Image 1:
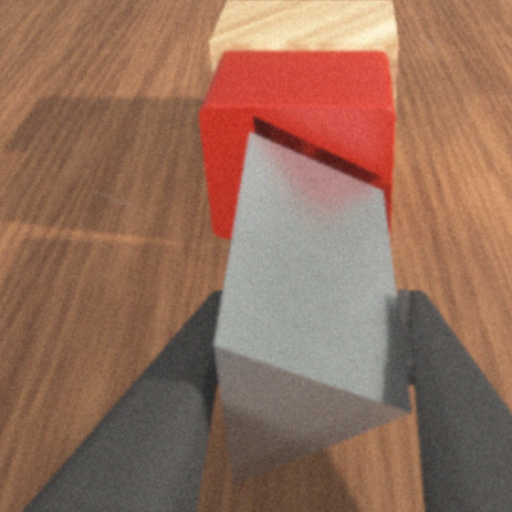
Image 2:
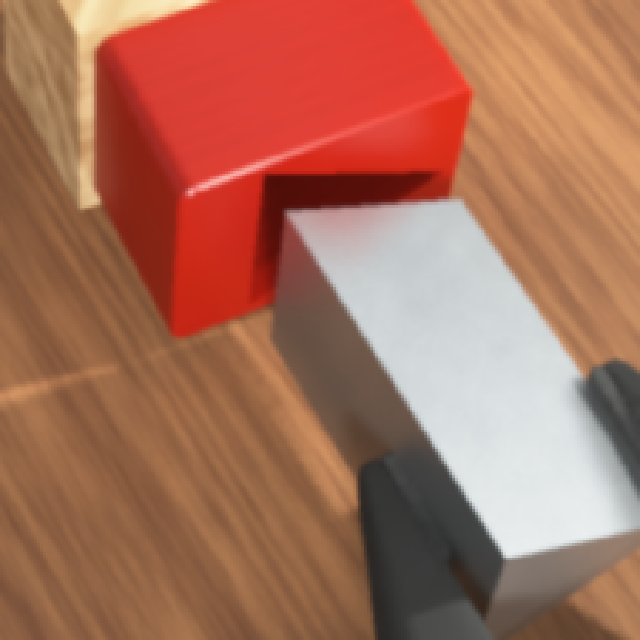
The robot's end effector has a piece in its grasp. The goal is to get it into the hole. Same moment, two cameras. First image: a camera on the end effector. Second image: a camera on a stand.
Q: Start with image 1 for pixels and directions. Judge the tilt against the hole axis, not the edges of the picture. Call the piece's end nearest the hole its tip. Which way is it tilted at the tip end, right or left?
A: left
